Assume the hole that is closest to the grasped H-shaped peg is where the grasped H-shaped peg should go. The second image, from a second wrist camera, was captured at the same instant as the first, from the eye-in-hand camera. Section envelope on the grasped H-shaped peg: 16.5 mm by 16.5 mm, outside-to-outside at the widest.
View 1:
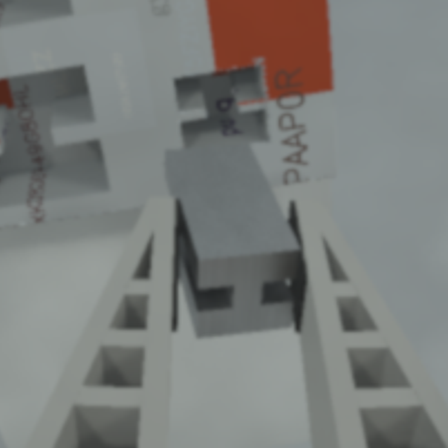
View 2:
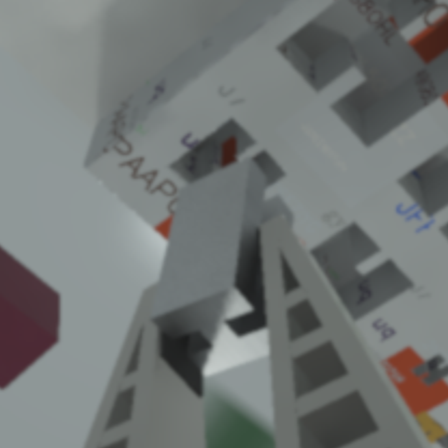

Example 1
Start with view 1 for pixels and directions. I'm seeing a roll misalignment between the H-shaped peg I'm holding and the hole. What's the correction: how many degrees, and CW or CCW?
9° CCW

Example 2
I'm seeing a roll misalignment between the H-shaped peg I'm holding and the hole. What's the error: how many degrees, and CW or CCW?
9° CW

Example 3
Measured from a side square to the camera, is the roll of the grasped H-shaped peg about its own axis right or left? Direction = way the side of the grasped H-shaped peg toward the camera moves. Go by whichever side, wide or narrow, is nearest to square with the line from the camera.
right

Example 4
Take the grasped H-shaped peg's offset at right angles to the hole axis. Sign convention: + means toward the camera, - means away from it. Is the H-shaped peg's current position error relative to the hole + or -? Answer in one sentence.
The error is -.

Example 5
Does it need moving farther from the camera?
No.

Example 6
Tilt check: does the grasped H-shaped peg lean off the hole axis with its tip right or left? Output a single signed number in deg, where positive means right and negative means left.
-6
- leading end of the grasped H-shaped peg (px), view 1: x=206, y=183
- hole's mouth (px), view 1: x=222, y=111
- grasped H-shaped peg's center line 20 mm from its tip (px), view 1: x=227, y=242
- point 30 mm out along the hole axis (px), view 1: x=240, y=186
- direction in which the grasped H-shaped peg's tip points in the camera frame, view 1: [-0.16, -0.46, 0.87]
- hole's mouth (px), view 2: x=228, y=169
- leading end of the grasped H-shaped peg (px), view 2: x=236, y=201
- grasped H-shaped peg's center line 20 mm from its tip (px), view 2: x=227, y=271
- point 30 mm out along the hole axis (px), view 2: x=224, y=253
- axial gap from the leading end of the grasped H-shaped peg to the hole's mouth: 22 mm
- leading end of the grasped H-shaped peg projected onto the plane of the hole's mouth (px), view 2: x=238, y=144
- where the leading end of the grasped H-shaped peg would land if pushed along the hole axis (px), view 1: x=196, y=129

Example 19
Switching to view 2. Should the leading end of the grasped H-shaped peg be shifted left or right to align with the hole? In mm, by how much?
2 mm left

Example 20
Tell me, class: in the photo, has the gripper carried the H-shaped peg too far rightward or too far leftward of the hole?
It has carried it too far rightward.
